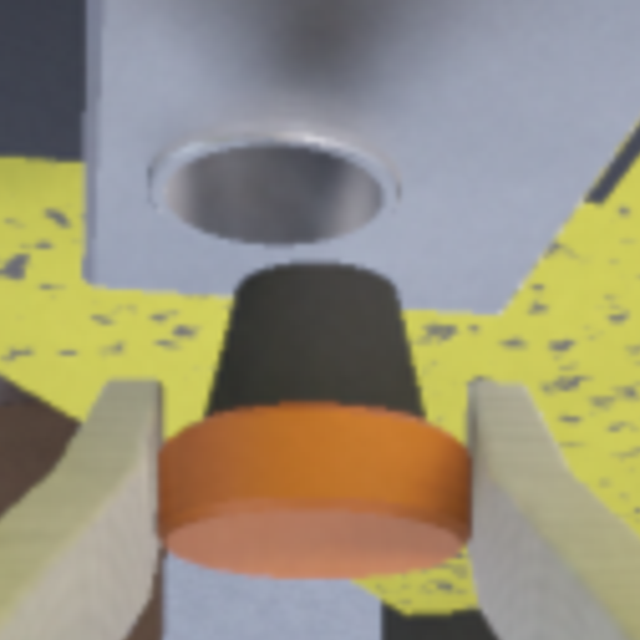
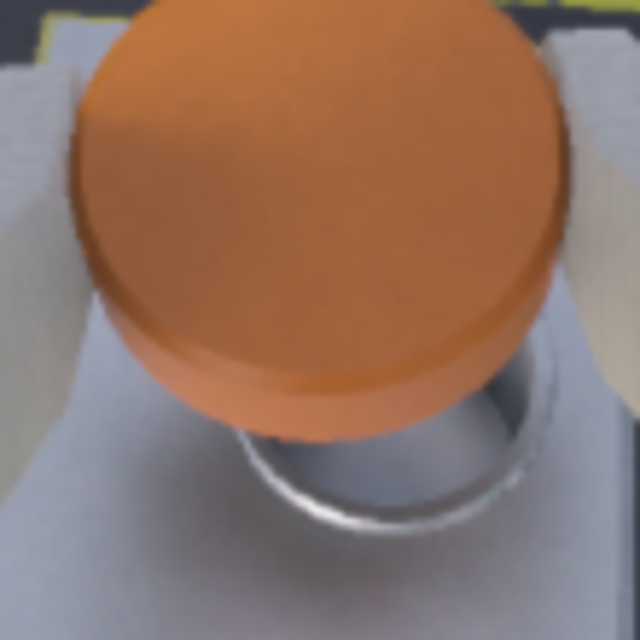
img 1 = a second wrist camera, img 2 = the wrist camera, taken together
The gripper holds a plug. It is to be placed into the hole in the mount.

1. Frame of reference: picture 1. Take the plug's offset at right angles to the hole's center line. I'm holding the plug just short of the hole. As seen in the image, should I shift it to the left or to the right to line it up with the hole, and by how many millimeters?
To the left, 5 mm

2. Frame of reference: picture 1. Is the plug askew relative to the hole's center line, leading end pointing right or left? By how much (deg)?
0 degrees

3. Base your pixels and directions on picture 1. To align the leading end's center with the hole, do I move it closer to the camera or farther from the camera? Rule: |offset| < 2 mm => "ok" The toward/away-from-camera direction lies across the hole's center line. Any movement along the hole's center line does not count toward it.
ok

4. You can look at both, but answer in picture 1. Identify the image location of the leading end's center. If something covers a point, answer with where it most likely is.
(316, 295)

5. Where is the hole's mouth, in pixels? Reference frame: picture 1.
(274, 198)

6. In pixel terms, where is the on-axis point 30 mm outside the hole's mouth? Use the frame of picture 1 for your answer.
(269, 475)

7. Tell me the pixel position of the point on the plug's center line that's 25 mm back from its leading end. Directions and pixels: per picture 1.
(313, 531)

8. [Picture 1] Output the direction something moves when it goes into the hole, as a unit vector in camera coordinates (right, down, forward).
[0.01, -0.98, 0.21]

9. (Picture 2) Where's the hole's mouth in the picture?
(389, 362)

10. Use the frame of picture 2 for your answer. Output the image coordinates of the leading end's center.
(329, 313)

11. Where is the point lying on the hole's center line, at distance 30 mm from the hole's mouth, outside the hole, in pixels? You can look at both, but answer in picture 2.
(391, 196)

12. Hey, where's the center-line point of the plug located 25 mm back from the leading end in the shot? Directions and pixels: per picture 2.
(319, 159)

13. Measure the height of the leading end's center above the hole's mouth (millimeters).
11 mm

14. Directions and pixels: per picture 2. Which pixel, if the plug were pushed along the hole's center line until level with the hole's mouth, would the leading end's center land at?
(332, 365)

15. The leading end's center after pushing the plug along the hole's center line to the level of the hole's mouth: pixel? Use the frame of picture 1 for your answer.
(317, 199)

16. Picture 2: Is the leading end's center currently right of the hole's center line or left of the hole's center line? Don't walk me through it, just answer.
Left

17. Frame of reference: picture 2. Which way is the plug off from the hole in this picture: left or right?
left
